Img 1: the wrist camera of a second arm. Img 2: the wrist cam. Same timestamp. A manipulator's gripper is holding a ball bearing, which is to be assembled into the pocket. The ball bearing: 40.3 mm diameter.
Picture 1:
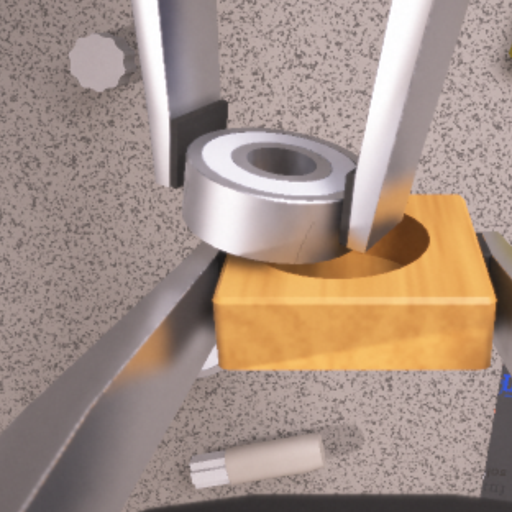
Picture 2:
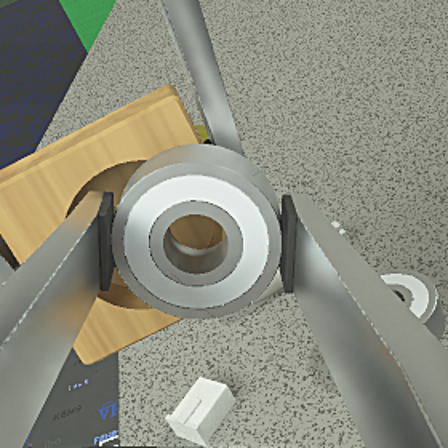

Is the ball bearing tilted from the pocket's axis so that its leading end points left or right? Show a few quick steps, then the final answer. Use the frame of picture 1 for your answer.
Leading end at [273, 218]
10 mm back along its center line: [279, 177]
If it were straight, that would be at [271, 176]
The difference has a component of 7.9 px right
At about 4.61 px/mm, that's 7.9 / 4.61 = 1.7 mm
Its tail end leans asin(1.7 / 10) = 10° that way, so its leading end points left
Answer: Left

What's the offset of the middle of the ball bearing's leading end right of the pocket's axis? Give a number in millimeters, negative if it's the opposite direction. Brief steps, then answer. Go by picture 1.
Leading end at [273, 218], pocket at [338, 236]
Gap along the axis ≈ 3.7 mm
Pushed straight in, it lands at [274, 233]
Its miss has a component of 64.6 px left
Scale that way ≈ 4.46 px/mm
Offset = 64.6 / 4.46 = 14.5 mm
Answer: -14.5

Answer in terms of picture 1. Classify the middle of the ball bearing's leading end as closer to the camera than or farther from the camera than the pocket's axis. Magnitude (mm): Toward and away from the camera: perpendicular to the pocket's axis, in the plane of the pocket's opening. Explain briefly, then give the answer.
Picture 1: leading end at [273, 218], pocket at [338, 236]
Picture 2: leading end at [199, 221], pocket at [143, 237]
Let g be the gap along the axis, d the offset away from picture 1's camera, and s the offset to the right in picture 1
s ≈ -14.5 mm
In picture 1 it looks 4.1 mm out along the axis: 0.91 g + 0.42 d + 0.02 s = 4.1
In picture 2 it looks -2.1 mm out along the axis: 0.36 g + 0.85 d + 0.38 s = -2.1
Solving: g = 3.7 mm, d = 2.4 mm
Answer: 2.4 mm farther

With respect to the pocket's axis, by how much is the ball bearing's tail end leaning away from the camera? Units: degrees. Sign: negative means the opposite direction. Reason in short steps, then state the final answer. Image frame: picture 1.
Leading end at [273, 218]
10 mm back along its center line: [279, 177]
If it were straight, that would be at [271, 176]
The difference has a component of 0.6 px closer to the camera
At about 1.63 px/mm, that's 0.6 / 1.63 = 0.4 mm
Its tail end leans asin(0.4 / 10) = 2° that way, so its leading end points farther from the camera
Answer: -2

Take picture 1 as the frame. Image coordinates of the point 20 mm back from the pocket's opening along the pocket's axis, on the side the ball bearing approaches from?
[338, 151]

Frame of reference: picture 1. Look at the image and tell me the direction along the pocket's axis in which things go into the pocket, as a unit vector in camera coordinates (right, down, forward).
[0.00, 0.90, 0.44]

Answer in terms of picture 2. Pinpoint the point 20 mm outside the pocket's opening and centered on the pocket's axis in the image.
[147, 268]

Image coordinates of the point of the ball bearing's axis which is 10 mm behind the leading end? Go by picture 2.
[196, 237]

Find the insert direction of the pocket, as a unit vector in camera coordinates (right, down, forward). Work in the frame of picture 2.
[-0.09, -0.34, 0.93]

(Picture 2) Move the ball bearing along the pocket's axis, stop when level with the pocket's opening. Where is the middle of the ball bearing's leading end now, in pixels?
[197, 216]

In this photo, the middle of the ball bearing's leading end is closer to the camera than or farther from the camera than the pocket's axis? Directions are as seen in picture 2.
Closer

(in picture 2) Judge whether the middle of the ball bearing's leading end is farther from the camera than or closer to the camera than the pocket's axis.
Closer

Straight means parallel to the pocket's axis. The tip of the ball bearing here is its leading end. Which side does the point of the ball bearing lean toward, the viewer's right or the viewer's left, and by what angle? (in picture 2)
The viewer's right, 10°

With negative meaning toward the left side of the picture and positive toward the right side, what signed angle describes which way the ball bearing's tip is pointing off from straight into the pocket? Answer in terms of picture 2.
+10°
